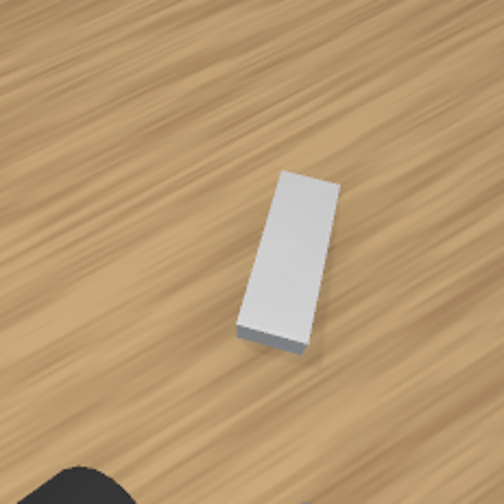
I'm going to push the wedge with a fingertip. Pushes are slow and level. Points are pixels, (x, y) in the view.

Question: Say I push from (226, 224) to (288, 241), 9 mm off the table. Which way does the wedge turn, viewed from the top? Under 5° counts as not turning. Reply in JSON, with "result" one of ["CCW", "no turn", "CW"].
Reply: {"result": "CW"}
